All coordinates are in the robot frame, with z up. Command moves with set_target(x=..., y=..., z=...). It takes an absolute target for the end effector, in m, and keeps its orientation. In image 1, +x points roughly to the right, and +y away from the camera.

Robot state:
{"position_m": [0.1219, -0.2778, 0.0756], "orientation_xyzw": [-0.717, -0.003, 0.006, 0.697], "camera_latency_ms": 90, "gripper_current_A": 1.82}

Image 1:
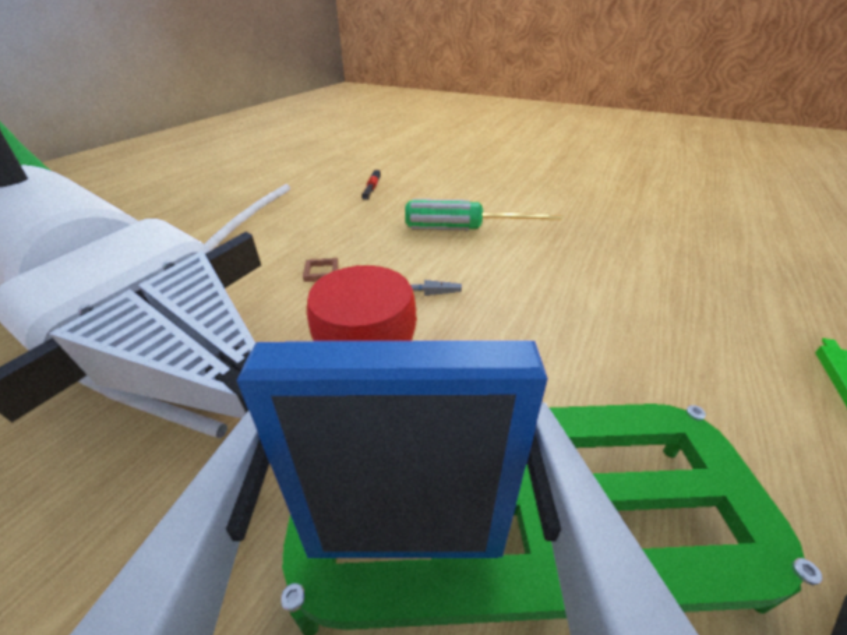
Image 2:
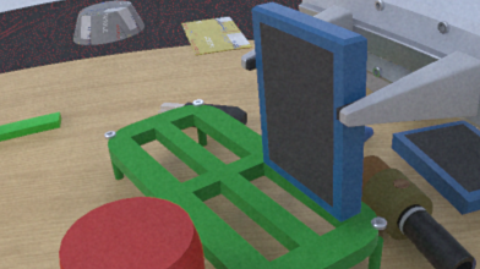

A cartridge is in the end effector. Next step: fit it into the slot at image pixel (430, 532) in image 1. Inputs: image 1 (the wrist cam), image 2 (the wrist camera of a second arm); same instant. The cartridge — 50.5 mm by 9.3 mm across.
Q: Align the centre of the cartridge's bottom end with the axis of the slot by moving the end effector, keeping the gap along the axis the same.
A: set_target(x=0.1287, y=-0.2730, z=0.0756)
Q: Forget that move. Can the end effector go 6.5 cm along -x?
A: set_target(x=0.0569, y=-0.2778, z=0.0756)
